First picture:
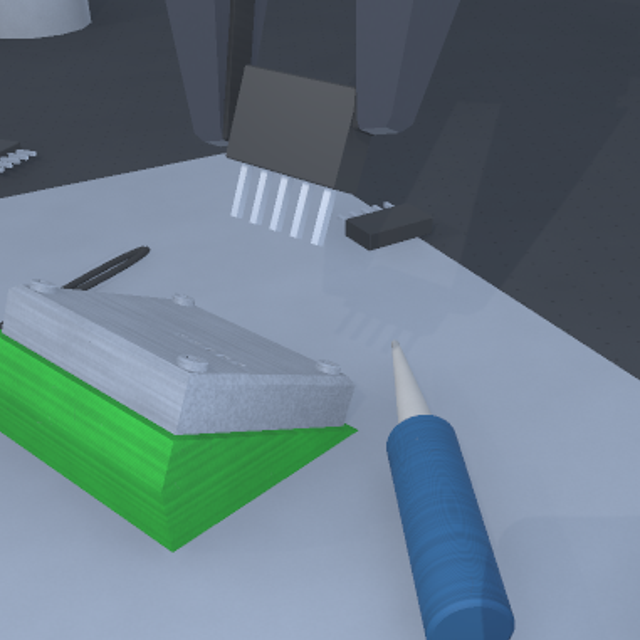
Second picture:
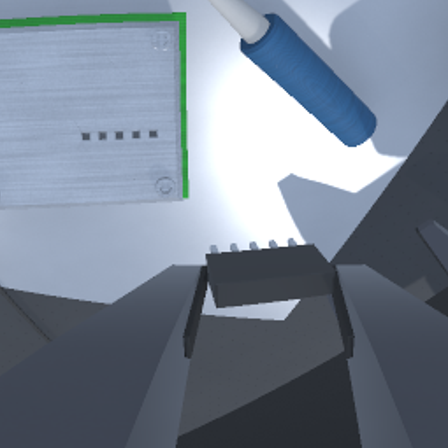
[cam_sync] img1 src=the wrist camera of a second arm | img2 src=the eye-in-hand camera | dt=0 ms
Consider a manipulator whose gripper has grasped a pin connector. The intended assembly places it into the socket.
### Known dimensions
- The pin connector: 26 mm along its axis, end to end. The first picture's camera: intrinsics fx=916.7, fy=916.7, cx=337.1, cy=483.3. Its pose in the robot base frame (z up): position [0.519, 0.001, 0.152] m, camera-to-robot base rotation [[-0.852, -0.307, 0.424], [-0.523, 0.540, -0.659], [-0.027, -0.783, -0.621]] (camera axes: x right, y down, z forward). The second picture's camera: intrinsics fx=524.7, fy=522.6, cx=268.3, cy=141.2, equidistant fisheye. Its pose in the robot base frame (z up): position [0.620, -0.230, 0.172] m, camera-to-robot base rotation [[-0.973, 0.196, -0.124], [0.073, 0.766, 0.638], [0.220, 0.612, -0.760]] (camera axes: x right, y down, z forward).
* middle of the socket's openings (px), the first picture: (208, 349)
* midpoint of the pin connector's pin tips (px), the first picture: (275, 230)
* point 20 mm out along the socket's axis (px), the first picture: (229, 263)
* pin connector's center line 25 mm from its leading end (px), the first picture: (310, 83)
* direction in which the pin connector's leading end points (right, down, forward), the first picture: [-0.26, 0.92, 0.30]
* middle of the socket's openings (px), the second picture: (119, 135)
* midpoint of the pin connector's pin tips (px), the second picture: (252, 244)
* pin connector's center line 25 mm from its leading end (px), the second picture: (276, 289)
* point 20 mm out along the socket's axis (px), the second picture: (117, 150)
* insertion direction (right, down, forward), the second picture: [-0.25, -0.21, 0.95]
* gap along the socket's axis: 0.0327 m
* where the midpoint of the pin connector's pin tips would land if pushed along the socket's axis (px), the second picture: (229, 204)
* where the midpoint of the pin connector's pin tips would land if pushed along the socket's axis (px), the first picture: (232, 402)
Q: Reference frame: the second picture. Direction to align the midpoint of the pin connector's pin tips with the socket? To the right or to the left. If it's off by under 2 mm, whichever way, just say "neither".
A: left
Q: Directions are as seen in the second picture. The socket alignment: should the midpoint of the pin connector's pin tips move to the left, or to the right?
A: left
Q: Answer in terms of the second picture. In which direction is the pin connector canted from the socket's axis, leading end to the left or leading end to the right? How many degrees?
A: right, 1°
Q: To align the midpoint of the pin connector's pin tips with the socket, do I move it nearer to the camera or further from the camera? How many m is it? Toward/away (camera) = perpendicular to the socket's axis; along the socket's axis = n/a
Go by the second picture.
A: nearer, 0.0312 m
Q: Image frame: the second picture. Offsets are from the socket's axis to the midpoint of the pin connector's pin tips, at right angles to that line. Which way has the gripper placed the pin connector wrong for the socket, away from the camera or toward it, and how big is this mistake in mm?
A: Away from the camera, 31.2 mm.
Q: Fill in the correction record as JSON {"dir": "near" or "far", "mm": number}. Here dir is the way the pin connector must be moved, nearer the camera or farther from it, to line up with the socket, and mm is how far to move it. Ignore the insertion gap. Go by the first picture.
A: {"dir": "far", "mm": 40.1}
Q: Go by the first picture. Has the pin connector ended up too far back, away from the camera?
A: No
